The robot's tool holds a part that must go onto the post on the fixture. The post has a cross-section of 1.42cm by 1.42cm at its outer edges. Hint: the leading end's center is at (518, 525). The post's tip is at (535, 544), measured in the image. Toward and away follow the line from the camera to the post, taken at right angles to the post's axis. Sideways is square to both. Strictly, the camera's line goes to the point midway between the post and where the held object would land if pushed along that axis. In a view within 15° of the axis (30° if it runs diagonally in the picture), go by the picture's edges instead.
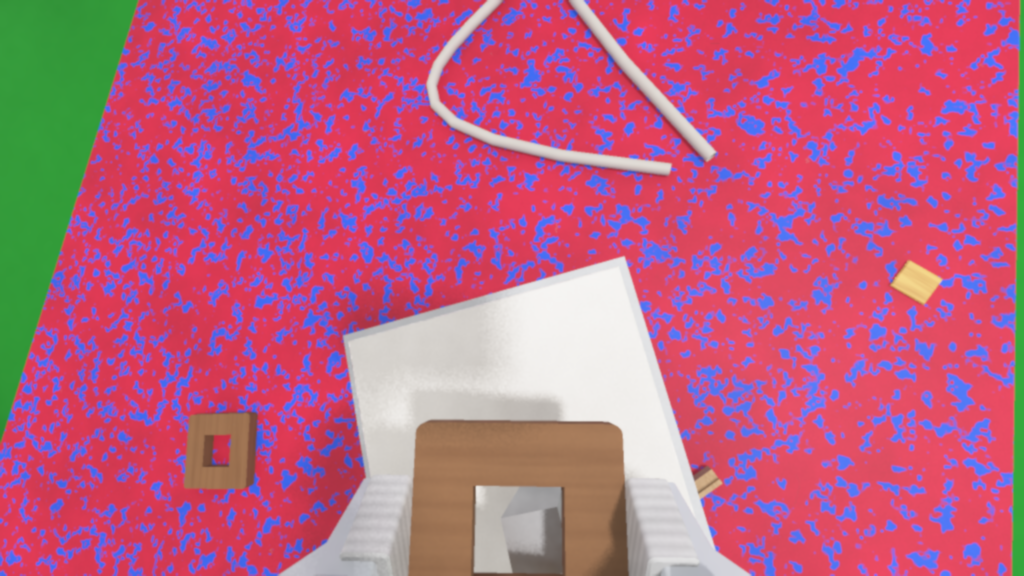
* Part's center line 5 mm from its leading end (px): (518, 532)
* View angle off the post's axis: 22 degrees
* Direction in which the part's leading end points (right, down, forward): [0.02, 0.20, 0.98]
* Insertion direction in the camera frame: [0.19, 0.16, 0.97]
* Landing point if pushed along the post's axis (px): (524, 512)
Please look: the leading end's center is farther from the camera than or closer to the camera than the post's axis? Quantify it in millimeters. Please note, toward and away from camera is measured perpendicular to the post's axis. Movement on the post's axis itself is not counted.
5 mm closer
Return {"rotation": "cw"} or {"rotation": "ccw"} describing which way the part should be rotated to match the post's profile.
{"rotation": "ccw"}
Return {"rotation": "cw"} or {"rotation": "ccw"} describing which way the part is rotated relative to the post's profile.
{"rotation": "cw"}
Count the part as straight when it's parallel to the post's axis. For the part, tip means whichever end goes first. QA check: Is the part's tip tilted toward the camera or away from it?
The tip is tilted 6° away from the camera.
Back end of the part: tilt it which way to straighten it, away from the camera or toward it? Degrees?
Away from the camera, 6°
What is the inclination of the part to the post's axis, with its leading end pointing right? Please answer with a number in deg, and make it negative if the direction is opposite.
-8
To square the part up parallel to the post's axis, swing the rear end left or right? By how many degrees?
8 degrees left
